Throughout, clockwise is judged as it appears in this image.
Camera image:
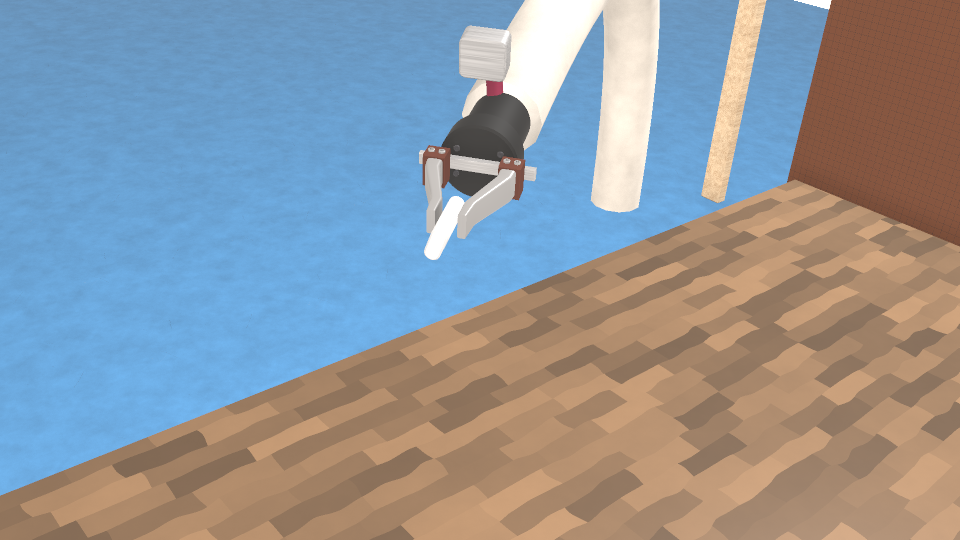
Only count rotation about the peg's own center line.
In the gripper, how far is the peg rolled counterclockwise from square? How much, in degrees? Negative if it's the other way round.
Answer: -18
